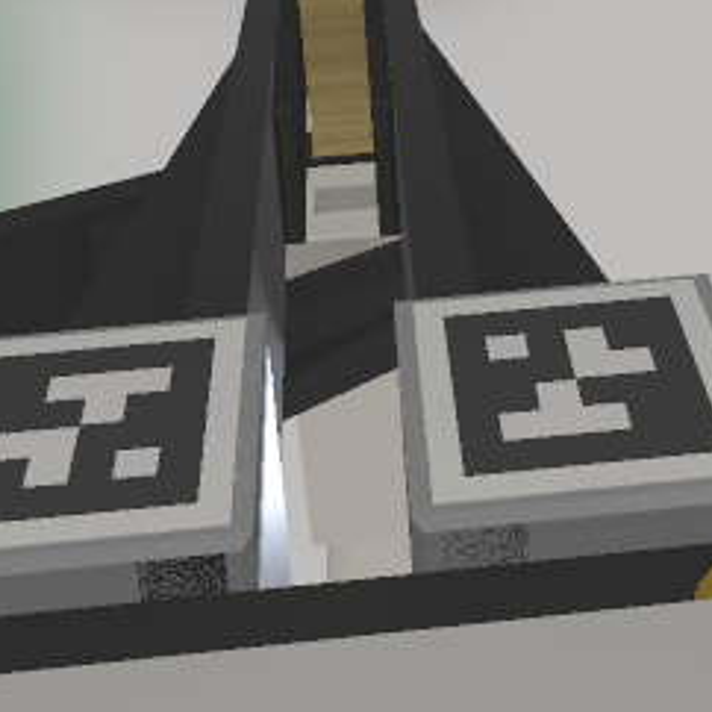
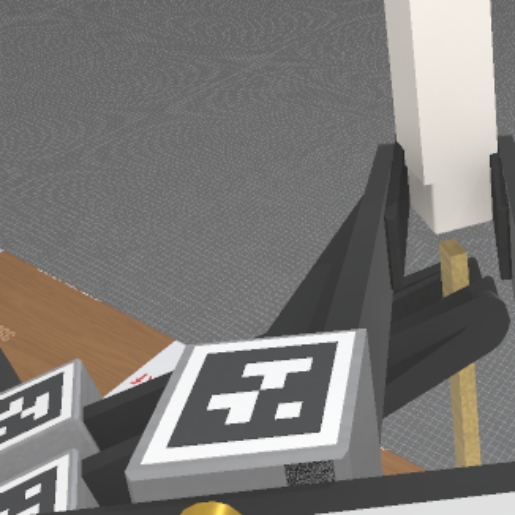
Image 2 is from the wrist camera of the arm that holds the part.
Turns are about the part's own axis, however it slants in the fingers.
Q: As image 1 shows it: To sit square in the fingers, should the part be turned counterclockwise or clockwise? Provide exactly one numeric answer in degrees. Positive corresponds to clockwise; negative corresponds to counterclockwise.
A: -21

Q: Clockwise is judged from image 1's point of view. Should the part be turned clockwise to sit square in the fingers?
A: no

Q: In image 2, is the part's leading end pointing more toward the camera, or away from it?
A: away
